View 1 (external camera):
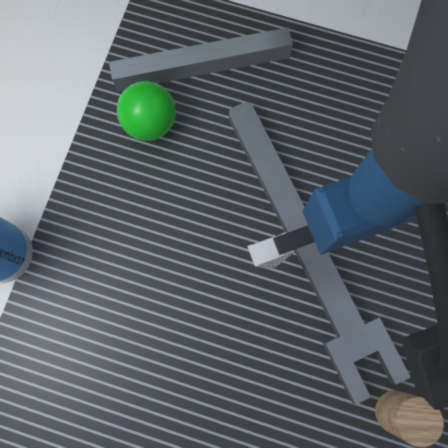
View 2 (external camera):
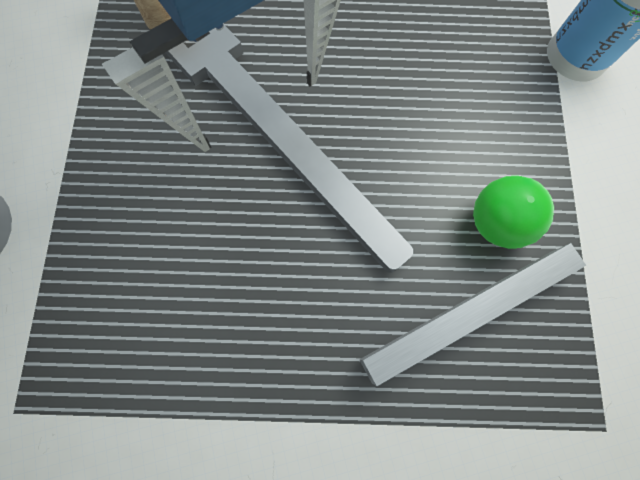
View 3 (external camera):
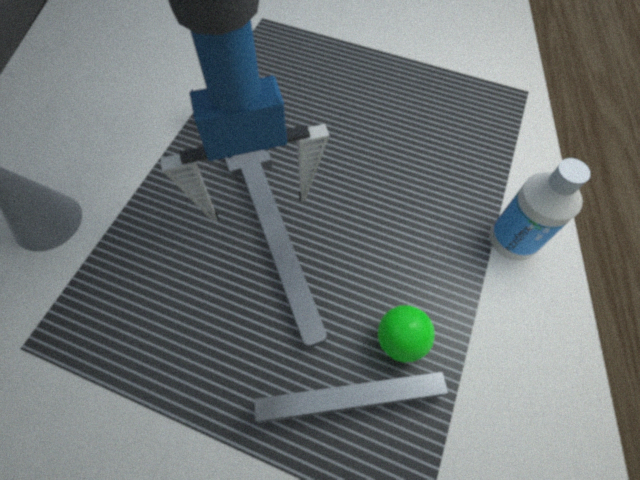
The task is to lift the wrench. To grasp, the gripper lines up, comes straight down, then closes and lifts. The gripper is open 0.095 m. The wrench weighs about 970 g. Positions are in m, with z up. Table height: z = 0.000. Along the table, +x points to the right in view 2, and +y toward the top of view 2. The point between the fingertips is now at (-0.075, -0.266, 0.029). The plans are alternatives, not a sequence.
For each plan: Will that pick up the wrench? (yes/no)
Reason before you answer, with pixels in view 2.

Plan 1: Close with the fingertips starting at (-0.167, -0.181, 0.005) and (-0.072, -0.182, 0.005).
Open fingertips: (166, 46) and (270, 48)
Their height above the table: 0.005 m
Way in: a finger hits the wrench at (161, 40).
Answer: no

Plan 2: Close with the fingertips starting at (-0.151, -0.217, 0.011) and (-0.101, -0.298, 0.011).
Open fingertips: (178, 76) and (230, 160)
Their height above the table: 0.011 m
Way in: clear.
Between the pads: nothing. They close 0.006 m to the side of it.
Answer: no

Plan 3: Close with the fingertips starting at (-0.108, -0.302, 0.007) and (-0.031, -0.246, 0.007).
Open fingertips: (223, 167) and (314, 109)
Their height above the table: 0.007 m
Way in: clear.
The fingers overlap it by 0.008 m from their tips.
Width at the pads: 0.025 m
Once gripped, the pads press on it head-on.
Weight: about 970 g
Center of mass: (272, 123), 0.010 m horizontally from the middle of where it's gripped
The pads can hold that.
Answer: yes

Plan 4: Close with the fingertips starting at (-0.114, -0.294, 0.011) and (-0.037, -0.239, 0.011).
Open fingertips: (215, 156) and (308, 98)
Their height above the table: 0.011 m
Way in: clear.
The fingers overlap it by 0.003 m from their tips.
Width at the pads: 0.025 m
Once gripped, the pads press on it about 5° from head-on.
Weight: about 970 g
Center of mass: (272, 123), 0.000 m horizontally from the middle of where it's gripped
The pads can hold that.
Answer: yes

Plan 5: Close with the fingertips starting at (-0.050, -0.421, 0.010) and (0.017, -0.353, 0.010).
Open fingertips: (289, 309) and (374, 225)
Their height above the table: 0.010 m
Way in: a finger hits the wrench at (377, 224).
Answer: no
